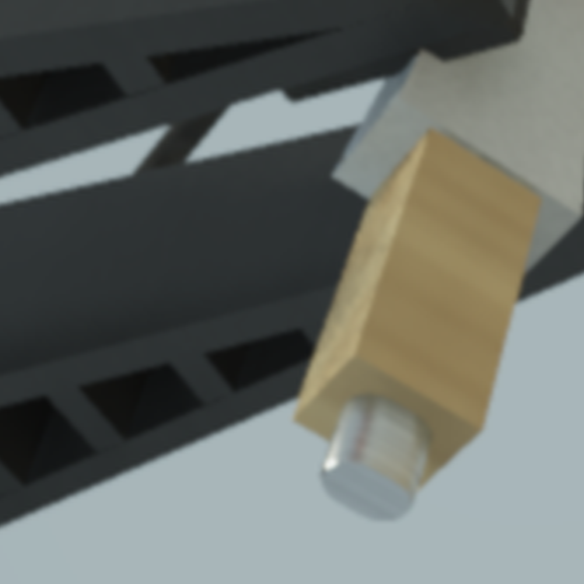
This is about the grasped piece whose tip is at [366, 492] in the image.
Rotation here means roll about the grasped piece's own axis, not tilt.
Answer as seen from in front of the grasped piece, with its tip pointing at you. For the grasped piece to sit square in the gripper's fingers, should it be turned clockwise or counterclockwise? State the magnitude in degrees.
32° clockwise
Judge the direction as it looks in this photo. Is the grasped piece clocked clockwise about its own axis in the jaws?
No
